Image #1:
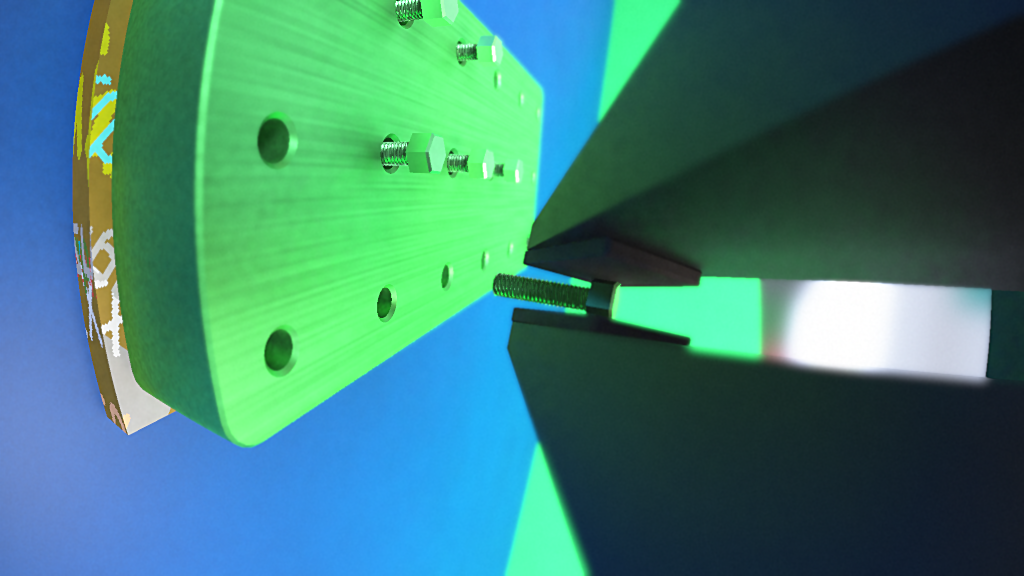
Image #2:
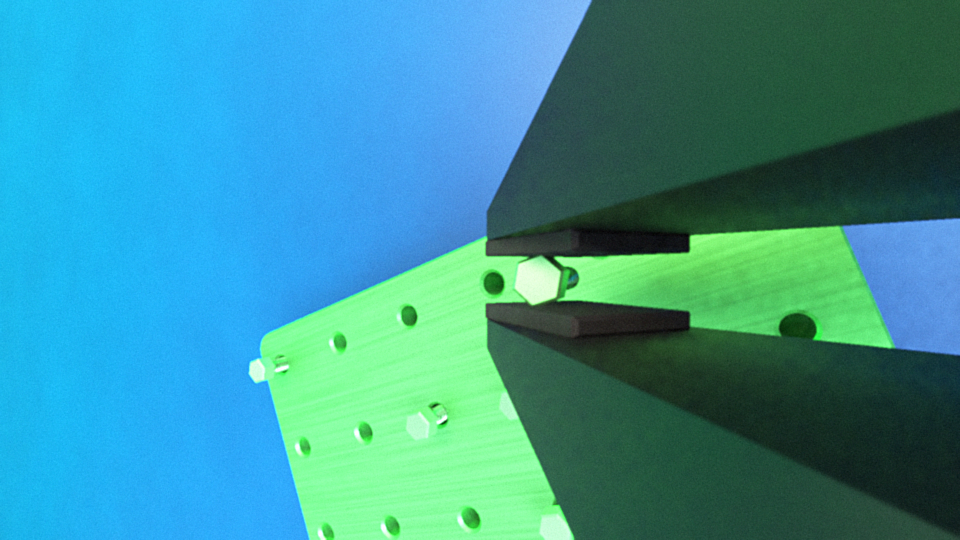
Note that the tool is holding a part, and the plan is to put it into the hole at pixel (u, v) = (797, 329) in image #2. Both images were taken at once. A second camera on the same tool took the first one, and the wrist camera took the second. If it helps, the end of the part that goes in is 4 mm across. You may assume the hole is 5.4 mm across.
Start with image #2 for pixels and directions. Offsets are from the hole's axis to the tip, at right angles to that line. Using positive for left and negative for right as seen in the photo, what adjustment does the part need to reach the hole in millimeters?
-33.4 mm

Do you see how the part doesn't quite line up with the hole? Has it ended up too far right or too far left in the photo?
It's ended up too far left.

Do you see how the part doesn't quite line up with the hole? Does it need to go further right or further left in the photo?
It needs to go further right.

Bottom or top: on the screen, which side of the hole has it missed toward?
top

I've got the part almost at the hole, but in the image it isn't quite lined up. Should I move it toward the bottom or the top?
bottom

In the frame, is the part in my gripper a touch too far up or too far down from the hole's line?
up

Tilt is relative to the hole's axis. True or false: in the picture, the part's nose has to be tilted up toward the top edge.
True

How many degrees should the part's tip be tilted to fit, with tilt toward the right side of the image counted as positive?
6.6°
